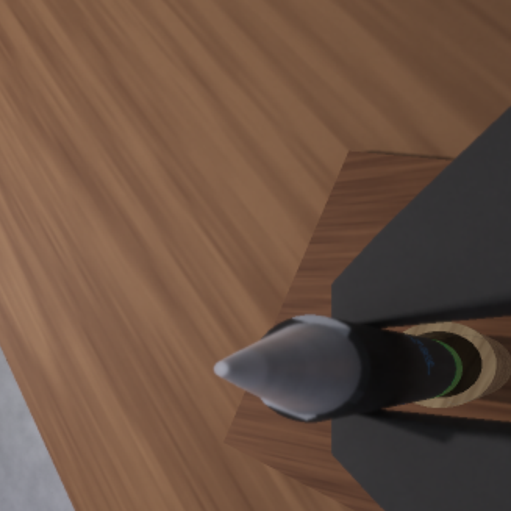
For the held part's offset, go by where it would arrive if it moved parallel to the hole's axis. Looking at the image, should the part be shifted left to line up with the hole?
No
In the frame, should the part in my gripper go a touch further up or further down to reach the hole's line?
up
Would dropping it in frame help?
No
